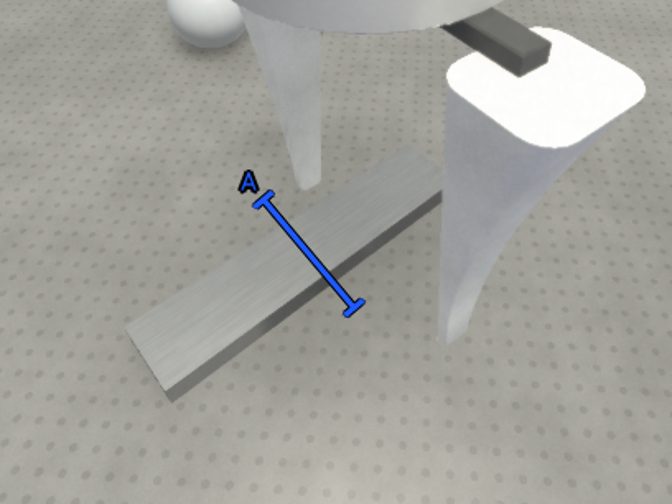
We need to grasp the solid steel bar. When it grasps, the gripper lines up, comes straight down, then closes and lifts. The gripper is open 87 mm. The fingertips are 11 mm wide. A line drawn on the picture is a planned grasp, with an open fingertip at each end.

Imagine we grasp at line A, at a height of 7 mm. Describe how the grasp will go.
It's held firmly, and lifts cleanly.
